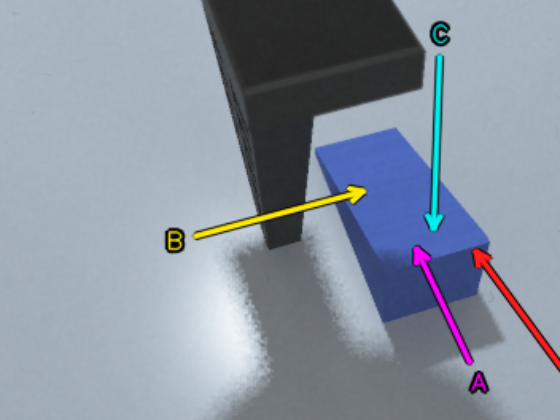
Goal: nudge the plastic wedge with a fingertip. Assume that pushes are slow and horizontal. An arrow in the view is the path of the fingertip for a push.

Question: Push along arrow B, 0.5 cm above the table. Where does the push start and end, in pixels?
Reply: From (195, 235) to (363, 191)

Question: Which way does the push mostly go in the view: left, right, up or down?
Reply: right

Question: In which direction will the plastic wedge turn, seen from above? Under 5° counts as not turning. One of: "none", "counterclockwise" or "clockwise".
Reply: clockwise
